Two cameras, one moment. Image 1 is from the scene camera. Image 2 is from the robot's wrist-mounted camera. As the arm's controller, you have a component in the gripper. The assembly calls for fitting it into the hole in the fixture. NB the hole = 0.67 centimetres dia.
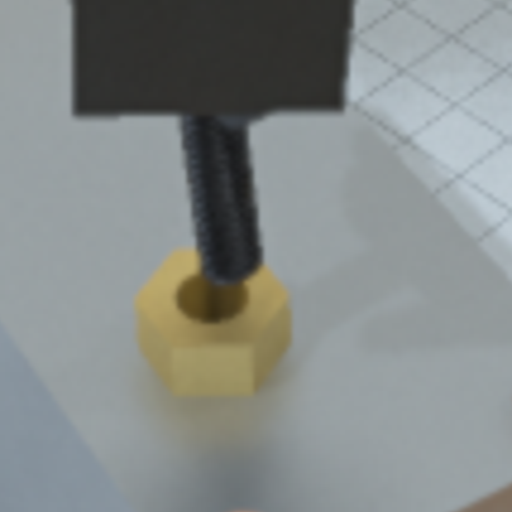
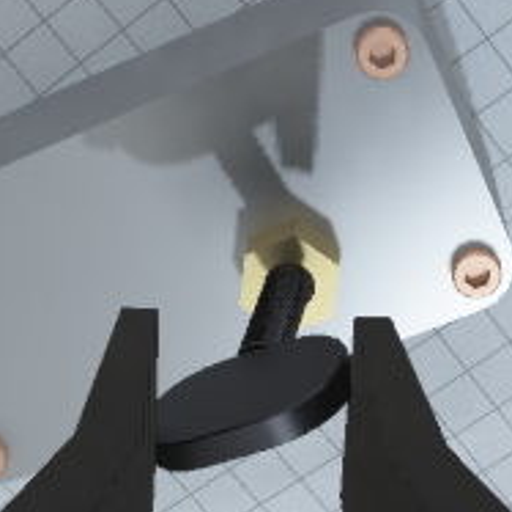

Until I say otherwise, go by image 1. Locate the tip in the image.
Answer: (231, 264)
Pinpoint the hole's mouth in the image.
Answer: (212, 296)
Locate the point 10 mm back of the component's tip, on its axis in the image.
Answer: (220, 176)
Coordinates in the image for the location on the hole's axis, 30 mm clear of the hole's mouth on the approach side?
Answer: (199, 42)
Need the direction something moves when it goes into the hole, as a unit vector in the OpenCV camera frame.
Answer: [-0.01, 0.76, 0.65]
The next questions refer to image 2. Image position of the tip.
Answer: (288, 284)
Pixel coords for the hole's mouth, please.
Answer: (289, 286)
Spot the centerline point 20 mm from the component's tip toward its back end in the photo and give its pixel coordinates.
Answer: (260, 363)
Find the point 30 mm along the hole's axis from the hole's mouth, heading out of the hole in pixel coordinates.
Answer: (274, 395)
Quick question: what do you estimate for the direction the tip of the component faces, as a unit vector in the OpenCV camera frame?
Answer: [0.20, -0.39, 0.90]
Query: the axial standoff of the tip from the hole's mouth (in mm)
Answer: 3.8
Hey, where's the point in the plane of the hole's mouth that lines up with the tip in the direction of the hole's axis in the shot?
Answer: (289, 273)
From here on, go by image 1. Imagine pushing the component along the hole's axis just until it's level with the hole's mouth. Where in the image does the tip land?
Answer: (232, 294)
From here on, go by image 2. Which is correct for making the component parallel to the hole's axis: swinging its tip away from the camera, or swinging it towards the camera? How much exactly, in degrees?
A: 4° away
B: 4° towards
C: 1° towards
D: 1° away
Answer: A
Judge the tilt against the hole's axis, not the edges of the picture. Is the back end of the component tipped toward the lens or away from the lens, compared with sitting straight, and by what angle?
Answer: Away from the lens, 4°
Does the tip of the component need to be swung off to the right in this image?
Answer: No.
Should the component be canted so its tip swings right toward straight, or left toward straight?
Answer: Left
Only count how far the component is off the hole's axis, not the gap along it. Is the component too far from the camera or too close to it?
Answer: Too close to the camera, by 1.8 mm.
